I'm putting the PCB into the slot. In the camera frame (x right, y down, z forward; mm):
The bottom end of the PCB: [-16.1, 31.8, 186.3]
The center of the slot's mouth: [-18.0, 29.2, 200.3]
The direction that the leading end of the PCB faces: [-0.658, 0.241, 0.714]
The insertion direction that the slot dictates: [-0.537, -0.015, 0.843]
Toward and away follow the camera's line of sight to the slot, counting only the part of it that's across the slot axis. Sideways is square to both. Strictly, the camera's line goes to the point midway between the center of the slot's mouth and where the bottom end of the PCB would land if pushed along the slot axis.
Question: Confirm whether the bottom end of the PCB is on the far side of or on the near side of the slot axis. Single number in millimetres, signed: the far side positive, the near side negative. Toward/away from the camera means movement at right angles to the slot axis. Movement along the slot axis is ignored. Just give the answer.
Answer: -4.8
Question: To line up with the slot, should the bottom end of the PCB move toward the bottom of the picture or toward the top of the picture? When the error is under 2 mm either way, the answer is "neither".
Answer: up
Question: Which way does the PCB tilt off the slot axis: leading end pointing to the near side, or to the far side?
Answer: near side
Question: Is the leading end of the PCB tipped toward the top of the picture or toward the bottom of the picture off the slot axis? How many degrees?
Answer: down, 17.4°
